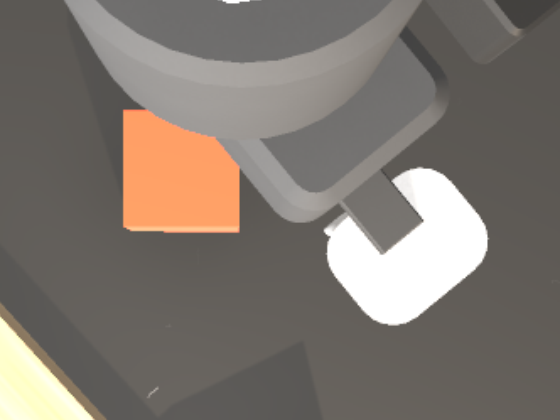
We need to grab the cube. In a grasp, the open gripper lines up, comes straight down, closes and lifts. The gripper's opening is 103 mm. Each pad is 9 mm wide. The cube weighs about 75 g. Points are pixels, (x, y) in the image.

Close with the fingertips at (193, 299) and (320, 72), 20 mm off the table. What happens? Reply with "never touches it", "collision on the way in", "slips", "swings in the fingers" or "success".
slips
